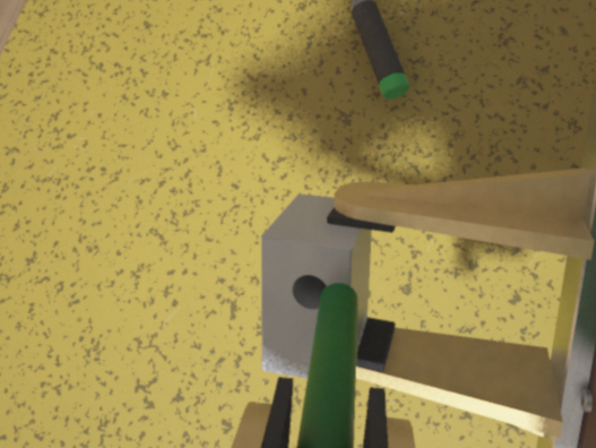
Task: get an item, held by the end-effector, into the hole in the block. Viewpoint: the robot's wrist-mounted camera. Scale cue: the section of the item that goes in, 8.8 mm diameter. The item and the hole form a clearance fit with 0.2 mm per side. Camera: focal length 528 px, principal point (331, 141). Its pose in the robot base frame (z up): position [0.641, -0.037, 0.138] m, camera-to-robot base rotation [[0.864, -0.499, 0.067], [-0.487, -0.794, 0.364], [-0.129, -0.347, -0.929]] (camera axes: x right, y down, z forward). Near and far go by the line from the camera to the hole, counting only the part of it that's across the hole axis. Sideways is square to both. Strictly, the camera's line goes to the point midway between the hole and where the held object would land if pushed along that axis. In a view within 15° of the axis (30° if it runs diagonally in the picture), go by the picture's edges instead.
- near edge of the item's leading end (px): (346, 284)

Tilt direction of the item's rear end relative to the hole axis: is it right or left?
right

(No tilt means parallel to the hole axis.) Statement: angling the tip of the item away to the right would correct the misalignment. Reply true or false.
true

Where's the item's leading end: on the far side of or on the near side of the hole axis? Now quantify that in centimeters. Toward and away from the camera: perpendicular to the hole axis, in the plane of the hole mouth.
near side, 0.40 cm

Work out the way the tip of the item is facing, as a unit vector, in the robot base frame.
[0.25, 0.52, -0.82]

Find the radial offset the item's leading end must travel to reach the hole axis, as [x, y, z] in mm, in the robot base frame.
[-6.7, 3.9, -1.1]

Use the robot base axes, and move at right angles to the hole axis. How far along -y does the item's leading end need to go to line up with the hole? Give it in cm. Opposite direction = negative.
-0.39
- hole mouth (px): (310, 292)
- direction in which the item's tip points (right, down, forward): [0.06, -0.25, 0.97]
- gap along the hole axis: 0.36 cm

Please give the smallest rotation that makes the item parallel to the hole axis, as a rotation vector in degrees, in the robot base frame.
[-5, -6, -5]
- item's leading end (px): (339, 299)

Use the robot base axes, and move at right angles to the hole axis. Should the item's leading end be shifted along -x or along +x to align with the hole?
-x
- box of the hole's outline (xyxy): [292, 274, 328, 309]
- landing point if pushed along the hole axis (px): (342, 292)
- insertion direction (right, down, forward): [0.23, -0.23, 0.95]
